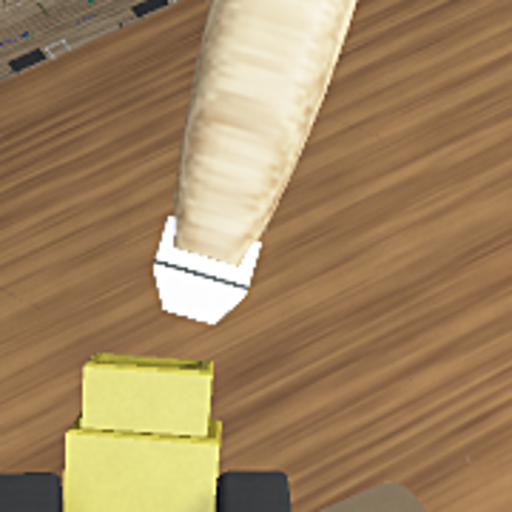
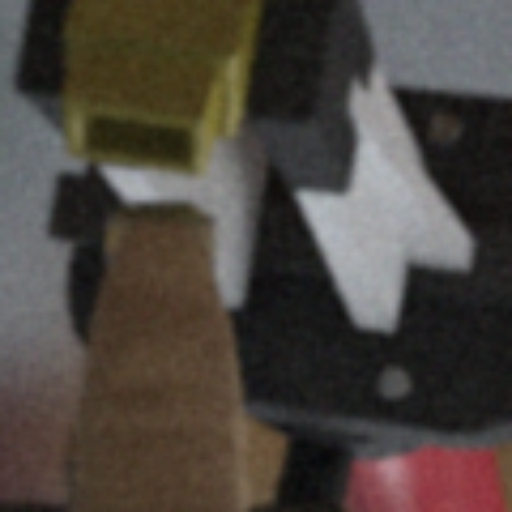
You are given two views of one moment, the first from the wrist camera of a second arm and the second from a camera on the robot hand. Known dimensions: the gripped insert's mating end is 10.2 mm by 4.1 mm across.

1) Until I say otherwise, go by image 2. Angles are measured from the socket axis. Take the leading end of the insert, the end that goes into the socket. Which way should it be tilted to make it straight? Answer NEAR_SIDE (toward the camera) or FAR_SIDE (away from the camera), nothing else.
NEAR_SIDE
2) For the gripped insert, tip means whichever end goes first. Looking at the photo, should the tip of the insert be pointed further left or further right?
It should be pointed further right.
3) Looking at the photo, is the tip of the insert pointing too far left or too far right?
It's pointing too far left.
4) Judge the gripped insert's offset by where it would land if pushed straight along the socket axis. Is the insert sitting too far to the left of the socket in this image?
No
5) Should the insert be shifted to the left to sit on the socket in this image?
Yes
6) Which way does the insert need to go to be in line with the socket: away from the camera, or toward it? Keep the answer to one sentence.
It needs to go toward the camera.
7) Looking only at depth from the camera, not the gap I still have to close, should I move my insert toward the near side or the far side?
Toward the near side.
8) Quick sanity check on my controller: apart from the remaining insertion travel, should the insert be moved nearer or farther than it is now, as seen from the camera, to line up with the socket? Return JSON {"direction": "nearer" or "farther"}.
{"direction": "nearer"}
